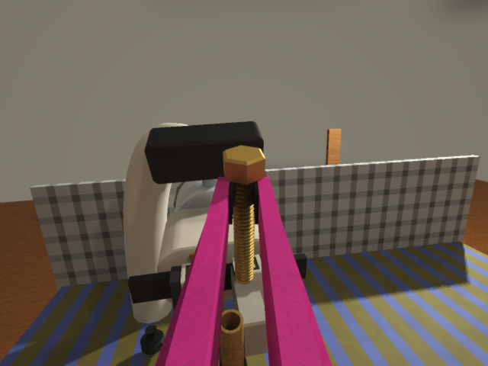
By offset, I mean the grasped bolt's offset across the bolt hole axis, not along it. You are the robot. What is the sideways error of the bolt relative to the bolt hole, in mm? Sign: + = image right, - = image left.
+6.3 mm
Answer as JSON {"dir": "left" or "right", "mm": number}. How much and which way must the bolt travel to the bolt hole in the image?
{"dir": "left", "mm": 6.3}
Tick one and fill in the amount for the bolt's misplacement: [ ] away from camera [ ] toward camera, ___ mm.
Away from camera, 7.9 mm
